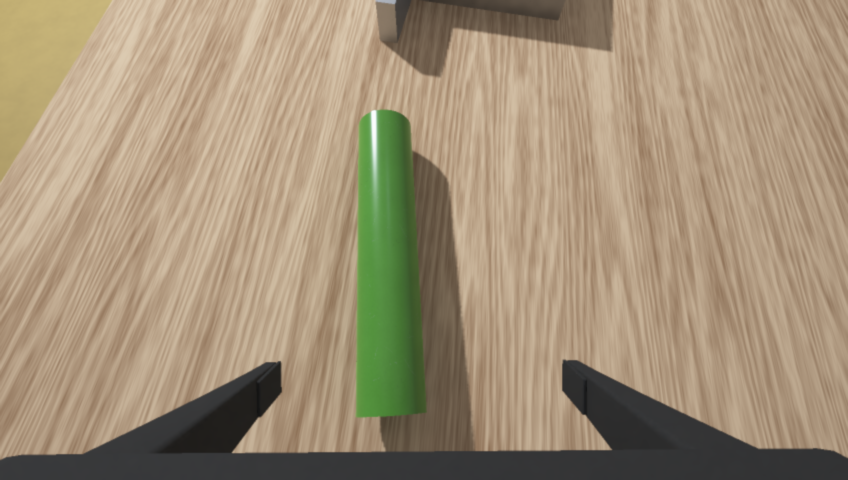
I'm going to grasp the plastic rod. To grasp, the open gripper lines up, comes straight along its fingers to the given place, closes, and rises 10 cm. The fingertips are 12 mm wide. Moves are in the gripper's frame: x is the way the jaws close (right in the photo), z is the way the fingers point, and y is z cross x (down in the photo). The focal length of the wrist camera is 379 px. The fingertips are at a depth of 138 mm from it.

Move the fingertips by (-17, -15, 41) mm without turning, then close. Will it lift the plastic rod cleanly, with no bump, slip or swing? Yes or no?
No

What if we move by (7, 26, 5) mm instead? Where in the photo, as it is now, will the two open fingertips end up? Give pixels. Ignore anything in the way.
(305, 439) and (573, 437)

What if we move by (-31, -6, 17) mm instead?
(220, 346) and (470, 344)

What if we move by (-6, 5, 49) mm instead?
(306, 346) and (512, 344)

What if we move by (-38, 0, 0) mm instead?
(176, 377) and (457, 375)

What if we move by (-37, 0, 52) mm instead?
(245, 335) and (449, 334)
